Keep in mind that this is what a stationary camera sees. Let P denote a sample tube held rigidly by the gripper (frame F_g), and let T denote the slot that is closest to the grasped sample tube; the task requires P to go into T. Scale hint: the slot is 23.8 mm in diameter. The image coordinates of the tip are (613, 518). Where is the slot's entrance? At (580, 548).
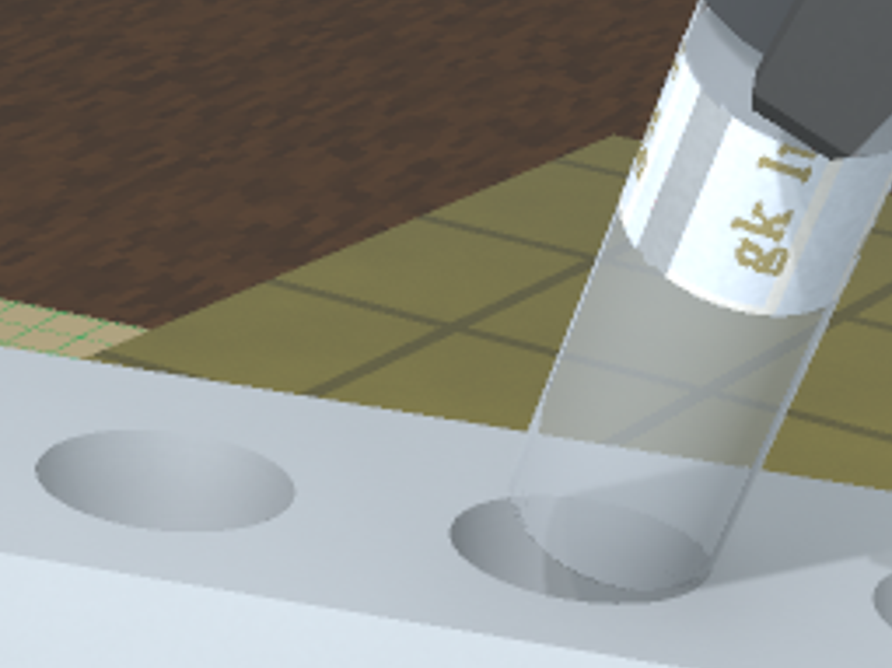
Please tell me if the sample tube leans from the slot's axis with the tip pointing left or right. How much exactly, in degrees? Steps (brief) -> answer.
Tip at (613, 518)
30 mm back along its center line: (722, 264)
If it were straight, that would be at (662, 199)
The difference has a component of 67.5 px right
At about 11.81 px/mm, that's 67.5 / 11.81 = 5.7 mm
Its back end leans asin(5.7 / 30) = 11° that way, so its tip points left
=> 11 deg left

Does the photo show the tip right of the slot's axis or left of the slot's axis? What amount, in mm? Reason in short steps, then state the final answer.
Tip at (613, 518), slot at (580, 548)
Gap along the axis ≈ 3.4 mm
Pushed straight in, it lands at (608, 553)
Its miss has a component of 28.1 px right
Scale that way ≈ 11.15 px/mm
Offset = 28.1 / 11.15 = 2.5 mm
=> 2.5 mm right

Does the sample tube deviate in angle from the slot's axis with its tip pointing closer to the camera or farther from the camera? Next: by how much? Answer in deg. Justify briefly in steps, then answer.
If it were straight, the sample tube would be seen about 68° from end-on
It's seen about 50° from end-on
Its back end leans 68 - 50 = 18° closer to the camera, so its tip points farther from the camera
=> 18 deg farther
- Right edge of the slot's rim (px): (711, 568)
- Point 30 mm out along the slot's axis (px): (628, 232)
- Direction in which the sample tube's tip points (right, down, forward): [-0.25, 0.70, 0.66]
